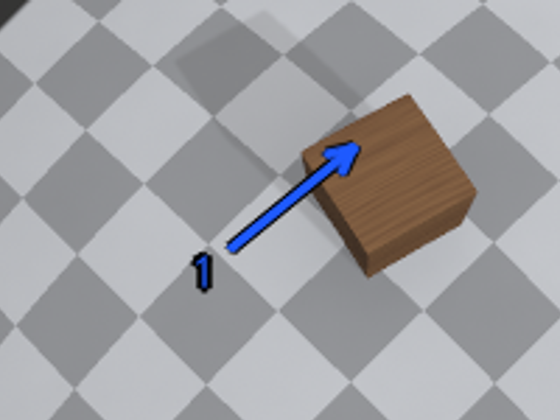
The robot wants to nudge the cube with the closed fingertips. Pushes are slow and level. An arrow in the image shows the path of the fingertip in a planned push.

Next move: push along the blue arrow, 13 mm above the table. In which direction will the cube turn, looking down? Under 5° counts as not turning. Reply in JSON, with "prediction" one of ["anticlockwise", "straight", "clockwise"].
{"prediction": "clockwise"}
